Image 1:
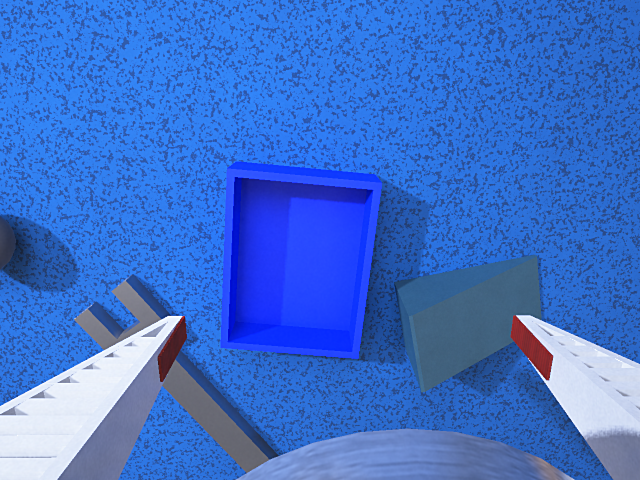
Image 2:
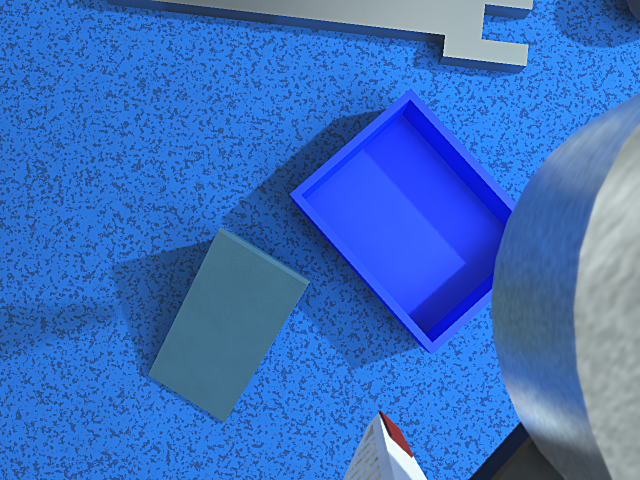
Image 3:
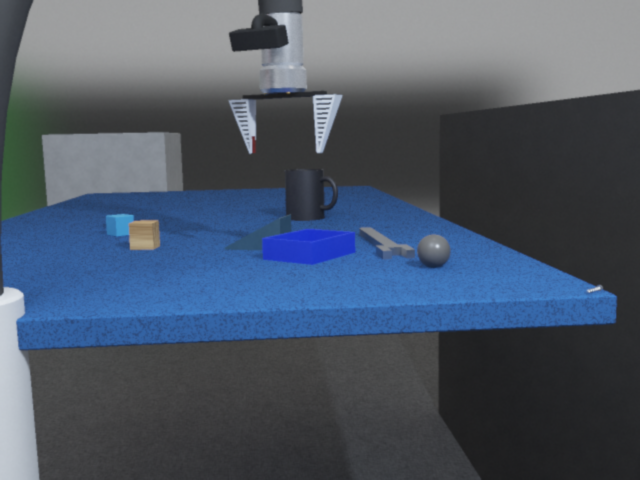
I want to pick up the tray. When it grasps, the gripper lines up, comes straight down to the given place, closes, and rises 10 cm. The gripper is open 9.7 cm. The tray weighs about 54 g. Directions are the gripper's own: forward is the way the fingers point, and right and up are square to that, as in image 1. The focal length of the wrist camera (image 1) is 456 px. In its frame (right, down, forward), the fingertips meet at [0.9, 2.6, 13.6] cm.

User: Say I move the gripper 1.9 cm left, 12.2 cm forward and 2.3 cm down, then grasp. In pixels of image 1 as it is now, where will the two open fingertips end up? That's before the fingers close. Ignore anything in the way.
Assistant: [214, 261] and [384, 261]

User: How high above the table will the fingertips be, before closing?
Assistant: 1.6 cm

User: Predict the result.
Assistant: It's held firmly, and lifts cleanly.
